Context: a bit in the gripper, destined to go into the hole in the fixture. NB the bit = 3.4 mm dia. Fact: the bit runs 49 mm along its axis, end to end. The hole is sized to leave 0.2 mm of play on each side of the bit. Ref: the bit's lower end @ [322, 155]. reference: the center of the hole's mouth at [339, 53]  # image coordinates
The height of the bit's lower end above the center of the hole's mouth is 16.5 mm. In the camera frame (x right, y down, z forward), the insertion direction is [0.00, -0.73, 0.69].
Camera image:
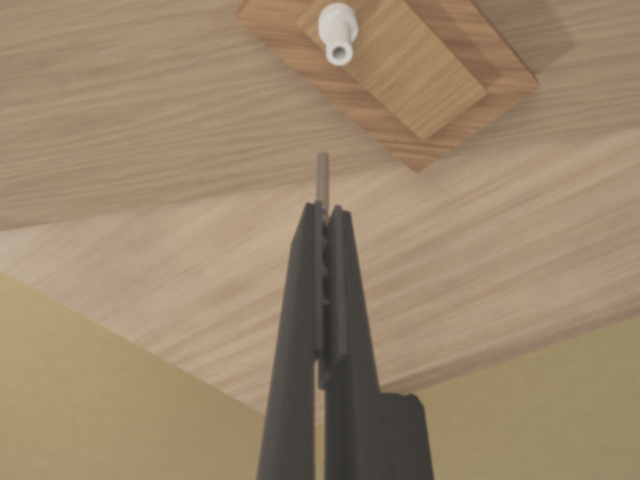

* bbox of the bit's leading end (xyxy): [316, 150, 329, 160]
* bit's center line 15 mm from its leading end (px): [322, 192]
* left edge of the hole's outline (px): [332, 53]
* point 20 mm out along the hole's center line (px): [341, 94]
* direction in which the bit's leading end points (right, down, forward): [0.01, -0.73, 0.69]
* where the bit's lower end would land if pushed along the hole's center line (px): [322, 120]

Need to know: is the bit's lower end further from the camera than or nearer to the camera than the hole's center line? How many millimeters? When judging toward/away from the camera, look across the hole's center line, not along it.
further, 20.8 mm

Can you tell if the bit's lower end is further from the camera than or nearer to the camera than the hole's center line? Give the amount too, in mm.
further, 20.8 mm

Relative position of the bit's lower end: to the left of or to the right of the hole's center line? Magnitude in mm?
left, 5.0 mm

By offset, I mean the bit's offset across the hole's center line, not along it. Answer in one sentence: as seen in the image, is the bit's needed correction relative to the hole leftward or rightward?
Its needed correction is rightward.
